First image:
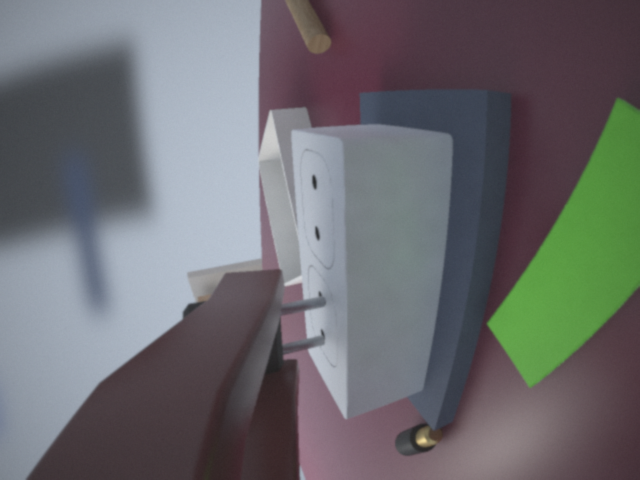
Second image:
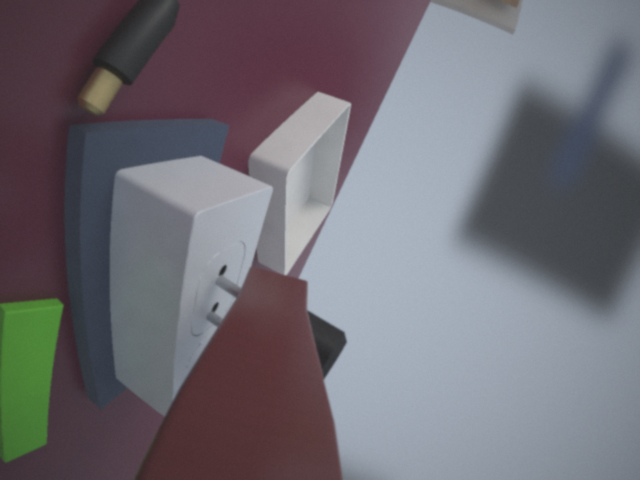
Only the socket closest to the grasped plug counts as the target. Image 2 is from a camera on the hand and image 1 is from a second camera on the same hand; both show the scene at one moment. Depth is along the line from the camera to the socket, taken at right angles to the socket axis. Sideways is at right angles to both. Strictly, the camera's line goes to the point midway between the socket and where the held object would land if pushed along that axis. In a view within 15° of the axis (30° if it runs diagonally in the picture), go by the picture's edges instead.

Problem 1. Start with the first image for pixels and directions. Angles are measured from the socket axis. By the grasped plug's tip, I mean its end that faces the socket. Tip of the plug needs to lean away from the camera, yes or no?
No
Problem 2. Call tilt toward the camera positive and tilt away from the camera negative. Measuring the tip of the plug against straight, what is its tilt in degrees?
-4°
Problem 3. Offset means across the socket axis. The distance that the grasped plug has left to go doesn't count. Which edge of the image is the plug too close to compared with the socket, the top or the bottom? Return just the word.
bottom
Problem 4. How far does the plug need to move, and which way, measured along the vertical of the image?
2 mm toward the top
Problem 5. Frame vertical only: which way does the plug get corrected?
Toward the top
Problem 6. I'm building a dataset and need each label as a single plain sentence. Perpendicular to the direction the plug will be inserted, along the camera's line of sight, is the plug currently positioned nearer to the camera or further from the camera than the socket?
It is positioned nearer to the camera.
